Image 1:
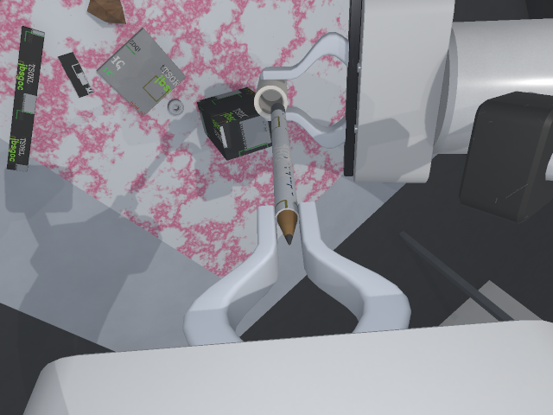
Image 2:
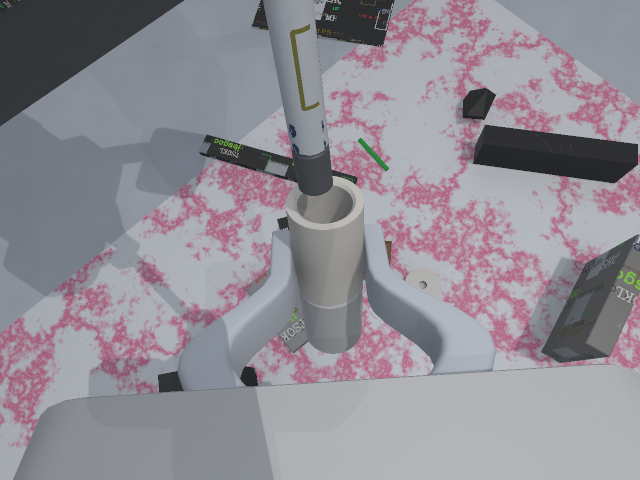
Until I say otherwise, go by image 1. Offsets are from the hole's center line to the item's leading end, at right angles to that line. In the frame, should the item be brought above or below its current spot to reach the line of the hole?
Above

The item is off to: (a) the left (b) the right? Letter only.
b

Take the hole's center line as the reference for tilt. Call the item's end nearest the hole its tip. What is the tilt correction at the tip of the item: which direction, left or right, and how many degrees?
Right, 2°

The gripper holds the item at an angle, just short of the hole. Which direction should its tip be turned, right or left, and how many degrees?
Right, 2 degrees

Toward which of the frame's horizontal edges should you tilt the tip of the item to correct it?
Toward the bottom edge
